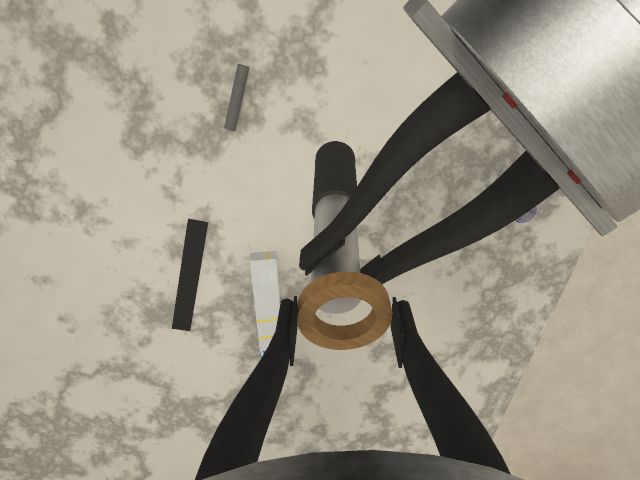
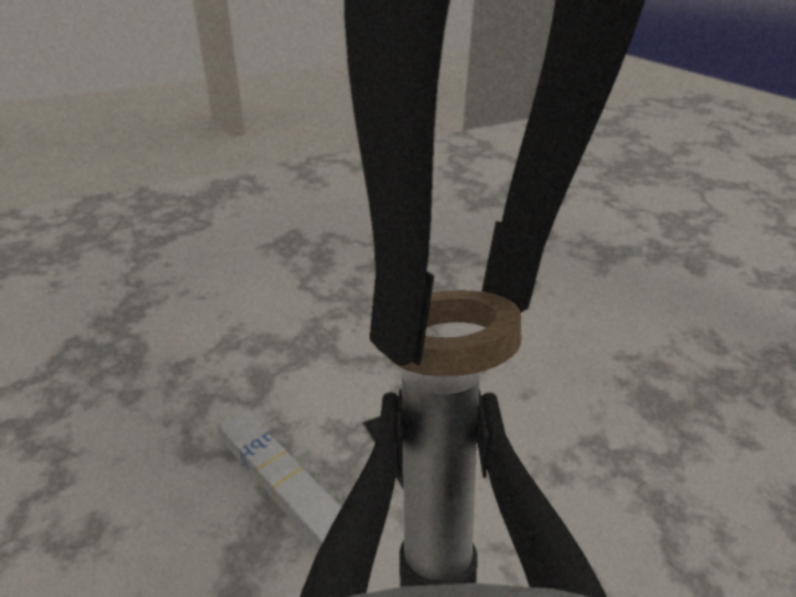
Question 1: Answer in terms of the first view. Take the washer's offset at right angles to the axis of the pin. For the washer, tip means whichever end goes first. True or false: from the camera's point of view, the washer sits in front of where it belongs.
True
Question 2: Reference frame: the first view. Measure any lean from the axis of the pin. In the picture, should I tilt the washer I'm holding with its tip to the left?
No
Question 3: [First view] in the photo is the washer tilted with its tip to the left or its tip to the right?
left
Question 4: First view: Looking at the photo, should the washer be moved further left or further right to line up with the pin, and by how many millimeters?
Further left, 2.6 mm
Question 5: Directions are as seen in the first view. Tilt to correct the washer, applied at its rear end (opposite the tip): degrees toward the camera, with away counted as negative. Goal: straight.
3°
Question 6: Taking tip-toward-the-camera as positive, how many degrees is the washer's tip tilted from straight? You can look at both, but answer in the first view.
3 degrees
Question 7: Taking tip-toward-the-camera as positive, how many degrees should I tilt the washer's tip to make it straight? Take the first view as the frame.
-3 degrees
